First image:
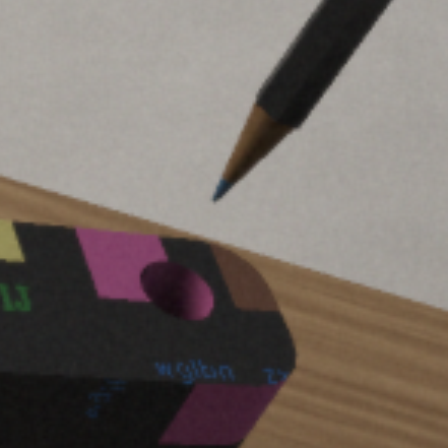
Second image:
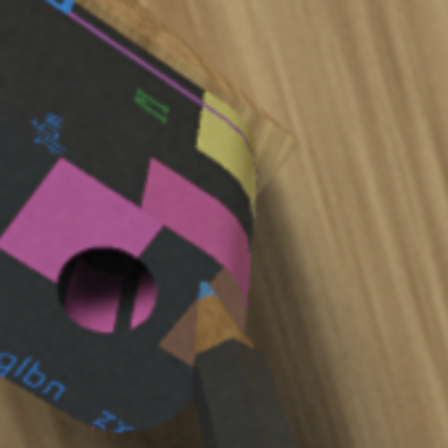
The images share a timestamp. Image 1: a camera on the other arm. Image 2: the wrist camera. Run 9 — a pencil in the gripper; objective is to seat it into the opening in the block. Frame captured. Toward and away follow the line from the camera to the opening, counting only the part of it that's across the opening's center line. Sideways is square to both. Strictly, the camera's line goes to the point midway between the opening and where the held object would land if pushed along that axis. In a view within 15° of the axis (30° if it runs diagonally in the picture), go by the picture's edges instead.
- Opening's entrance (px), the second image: (106, 289)
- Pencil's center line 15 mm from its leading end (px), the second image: (224, 356)
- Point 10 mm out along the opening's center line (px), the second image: (96, 333)
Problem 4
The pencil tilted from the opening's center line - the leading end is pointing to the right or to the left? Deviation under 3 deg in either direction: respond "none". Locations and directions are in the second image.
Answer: Left
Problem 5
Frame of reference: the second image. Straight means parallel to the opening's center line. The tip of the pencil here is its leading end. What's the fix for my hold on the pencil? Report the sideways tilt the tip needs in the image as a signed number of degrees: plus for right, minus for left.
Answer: 11.9°
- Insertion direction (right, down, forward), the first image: [-0.36, 0.66, 0.66]
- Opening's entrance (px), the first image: (177, 290)
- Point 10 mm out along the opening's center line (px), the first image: (204, 244)
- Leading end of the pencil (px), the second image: (204, 284)
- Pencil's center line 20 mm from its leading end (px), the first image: (285, 99)
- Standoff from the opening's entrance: 8 mm
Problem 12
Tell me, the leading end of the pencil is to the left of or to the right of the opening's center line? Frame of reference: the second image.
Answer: Right
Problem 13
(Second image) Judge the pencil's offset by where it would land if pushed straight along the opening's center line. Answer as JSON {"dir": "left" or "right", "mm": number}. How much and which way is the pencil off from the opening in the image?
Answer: {"dir": "right", "mm": 11}
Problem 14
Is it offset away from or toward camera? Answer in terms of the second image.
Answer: Toward
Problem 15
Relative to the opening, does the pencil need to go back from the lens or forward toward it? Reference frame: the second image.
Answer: Back from the lens, 8 mm.
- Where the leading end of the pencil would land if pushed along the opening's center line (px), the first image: (192, 237)
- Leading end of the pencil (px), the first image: (213, 200)
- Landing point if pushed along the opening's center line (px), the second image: (208, 250)
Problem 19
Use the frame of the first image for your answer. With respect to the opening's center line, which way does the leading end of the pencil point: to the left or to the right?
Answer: Left
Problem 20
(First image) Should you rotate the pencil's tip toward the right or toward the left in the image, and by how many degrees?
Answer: Toward the right, 4.4°
